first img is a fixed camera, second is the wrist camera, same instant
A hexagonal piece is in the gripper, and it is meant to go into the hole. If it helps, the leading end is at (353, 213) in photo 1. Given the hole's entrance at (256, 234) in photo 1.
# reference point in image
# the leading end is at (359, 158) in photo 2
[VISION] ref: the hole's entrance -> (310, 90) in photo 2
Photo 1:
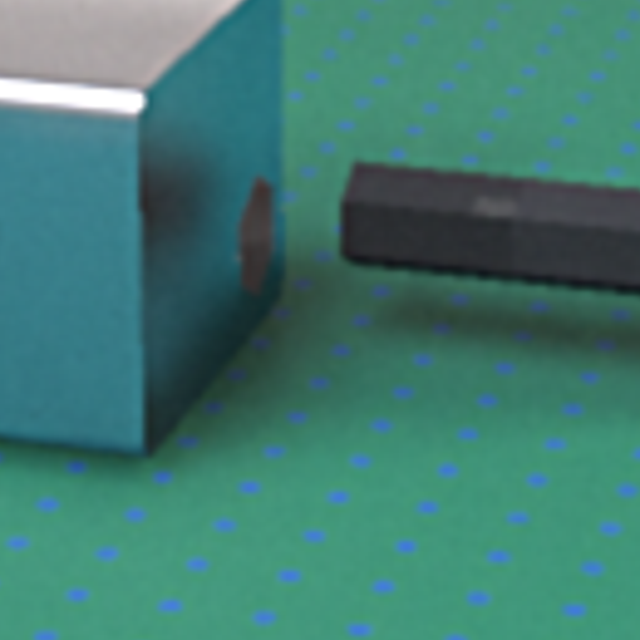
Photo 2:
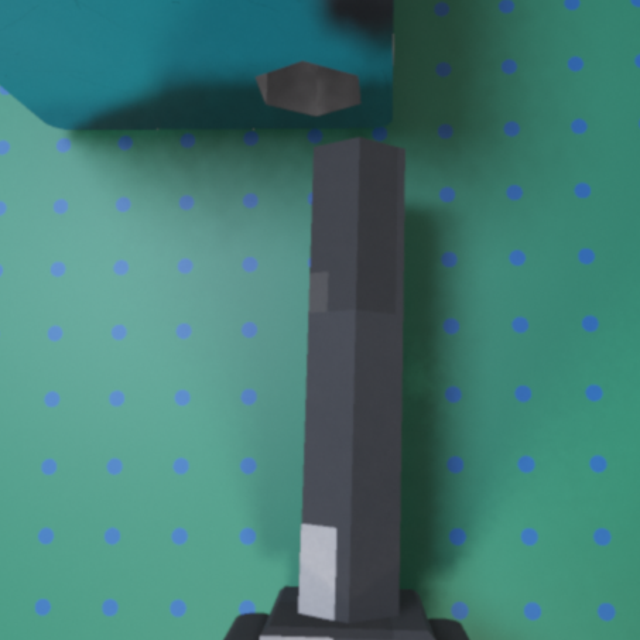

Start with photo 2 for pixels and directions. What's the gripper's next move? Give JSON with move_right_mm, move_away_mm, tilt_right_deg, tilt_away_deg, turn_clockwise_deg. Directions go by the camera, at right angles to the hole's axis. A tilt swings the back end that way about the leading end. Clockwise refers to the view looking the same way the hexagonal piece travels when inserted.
{"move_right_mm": -8.6, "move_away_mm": 2.5, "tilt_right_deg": 0, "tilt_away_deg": 0, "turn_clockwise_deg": -3}
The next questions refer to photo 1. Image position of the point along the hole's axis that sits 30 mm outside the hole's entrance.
(448, 255)
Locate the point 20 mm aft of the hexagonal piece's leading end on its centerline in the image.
(480, 226)
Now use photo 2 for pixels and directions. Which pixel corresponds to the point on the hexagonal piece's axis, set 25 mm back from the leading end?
(355, 306)
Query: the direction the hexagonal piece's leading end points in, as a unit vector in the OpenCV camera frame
[0.02, -0.99, 0.13]
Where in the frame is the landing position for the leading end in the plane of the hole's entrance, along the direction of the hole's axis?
(360, 85)
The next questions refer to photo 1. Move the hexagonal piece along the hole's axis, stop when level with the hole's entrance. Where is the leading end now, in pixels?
(273, 205)
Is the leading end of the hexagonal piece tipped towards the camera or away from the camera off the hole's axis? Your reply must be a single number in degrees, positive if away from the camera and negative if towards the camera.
0
